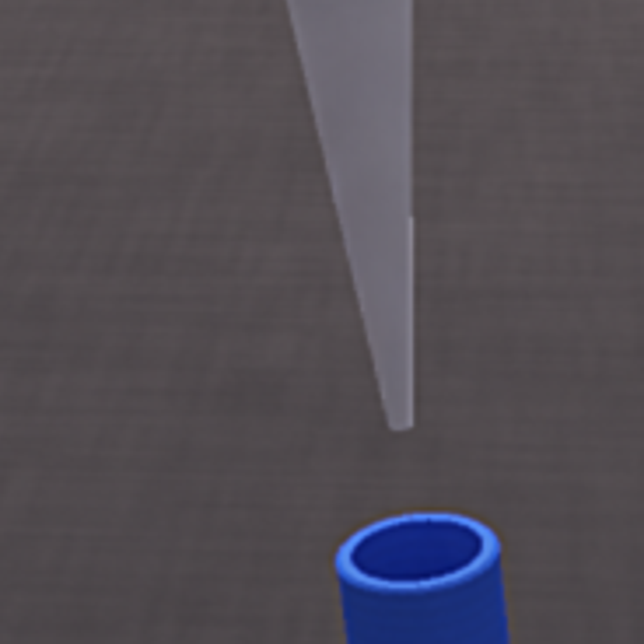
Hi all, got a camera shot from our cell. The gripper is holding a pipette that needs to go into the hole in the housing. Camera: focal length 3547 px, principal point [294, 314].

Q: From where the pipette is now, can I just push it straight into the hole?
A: Yes. It's lined up and straight, so slide it straight in.
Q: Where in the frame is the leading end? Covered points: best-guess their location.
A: [401, 424]
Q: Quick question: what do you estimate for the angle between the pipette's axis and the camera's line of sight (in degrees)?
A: 64°
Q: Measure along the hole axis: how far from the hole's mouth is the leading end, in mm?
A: 12 mm
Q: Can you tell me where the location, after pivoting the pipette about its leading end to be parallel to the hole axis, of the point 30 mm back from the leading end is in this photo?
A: [361, 99]
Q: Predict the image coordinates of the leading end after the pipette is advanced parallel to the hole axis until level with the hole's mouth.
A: [416, 549]
